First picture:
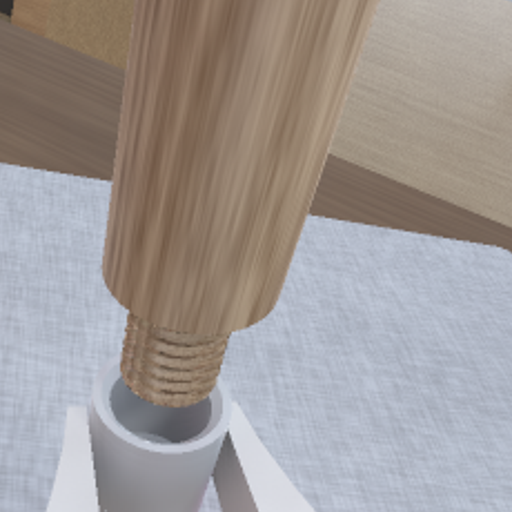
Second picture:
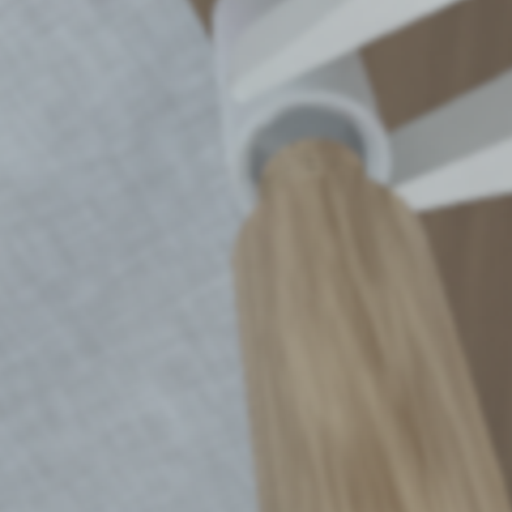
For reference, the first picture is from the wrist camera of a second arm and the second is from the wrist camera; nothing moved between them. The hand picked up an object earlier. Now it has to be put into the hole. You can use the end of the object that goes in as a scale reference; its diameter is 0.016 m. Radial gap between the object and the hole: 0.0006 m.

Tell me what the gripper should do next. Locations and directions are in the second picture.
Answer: It's lined up and straight, so push it straight in.
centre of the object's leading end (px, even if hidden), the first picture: (167, 372)
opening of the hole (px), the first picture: (161, 396)
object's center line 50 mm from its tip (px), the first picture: (236, 71)
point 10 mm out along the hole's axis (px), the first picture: (171, 355)
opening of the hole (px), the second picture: (309, 167)
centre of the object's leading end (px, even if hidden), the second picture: (313, 186)
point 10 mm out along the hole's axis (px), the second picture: (315, 200)
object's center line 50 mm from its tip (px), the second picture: (356, 394)
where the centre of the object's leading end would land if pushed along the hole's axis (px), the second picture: (309, 167)
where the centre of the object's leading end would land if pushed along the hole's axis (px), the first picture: (161, 396)
